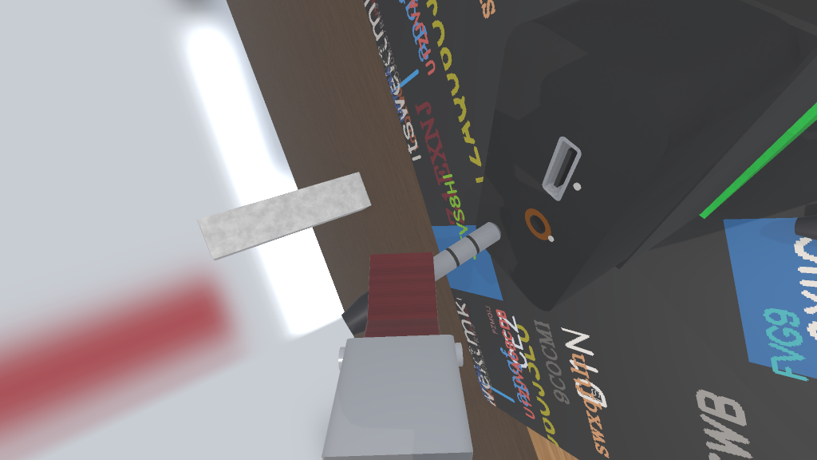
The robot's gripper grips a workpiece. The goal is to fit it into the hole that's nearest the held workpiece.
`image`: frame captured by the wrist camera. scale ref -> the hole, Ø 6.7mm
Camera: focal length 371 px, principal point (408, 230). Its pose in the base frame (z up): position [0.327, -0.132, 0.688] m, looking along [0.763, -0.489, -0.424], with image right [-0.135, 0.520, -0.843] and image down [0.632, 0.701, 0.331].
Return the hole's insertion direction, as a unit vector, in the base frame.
[-0.23, 0.00, -0.97]
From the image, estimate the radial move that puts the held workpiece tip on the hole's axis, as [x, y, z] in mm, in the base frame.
[0.6, 5.4, -0.1]
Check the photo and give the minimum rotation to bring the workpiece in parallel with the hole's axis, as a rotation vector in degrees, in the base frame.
[2, -2, 0]
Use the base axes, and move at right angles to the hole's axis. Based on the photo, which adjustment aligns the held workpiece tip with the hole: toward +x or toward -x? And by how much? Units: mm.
1 mm +x
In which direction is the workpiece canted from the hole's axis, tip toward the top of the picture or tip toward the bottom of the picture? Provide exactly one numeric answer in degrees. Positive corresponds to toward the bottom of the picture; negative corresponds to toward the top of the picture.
-2
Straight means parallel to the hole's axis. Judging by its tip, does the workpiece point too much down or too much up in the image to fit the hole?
up
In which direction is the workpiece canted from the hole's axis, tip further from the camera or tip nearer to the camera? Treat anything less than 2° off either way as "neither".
neither
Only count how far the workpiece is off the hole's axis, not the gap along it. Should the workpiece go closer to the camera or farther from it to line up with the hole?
Closer
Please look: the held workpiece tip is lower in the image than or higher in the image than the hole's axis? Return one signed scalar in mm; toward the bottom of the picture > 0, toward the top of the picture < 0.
-5
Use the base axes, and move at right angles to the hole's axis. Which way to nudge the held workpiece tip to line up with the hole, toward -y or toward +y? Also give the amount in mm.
5 mm +y
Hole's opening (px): (537, 224)
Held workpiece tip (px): (495, 229)
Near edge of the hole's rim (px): (542, 221)
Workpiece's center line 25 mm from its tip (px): (429, 271)
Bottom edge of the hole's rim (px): (543, 233)
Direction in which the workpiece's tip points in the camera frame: [0.83, -0.50, 0.23]
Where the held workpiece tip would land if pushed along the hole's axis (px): (526, 211)
